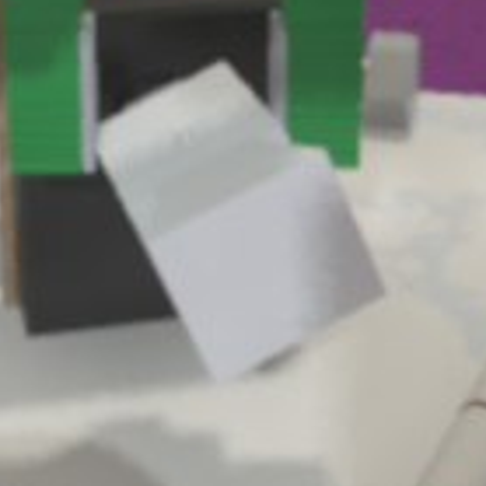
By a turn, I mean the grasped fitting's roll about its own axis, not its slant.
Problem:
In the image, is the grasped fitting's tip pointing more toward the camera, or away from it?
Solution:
Away
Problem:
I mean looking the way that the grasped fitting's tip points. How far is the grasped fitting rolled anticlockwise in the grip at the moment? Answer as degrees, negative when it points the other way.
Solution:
23.2
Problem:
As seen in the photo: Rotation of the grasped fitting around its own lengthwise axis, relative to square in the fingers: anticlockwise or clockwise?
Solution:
Anticlockwise
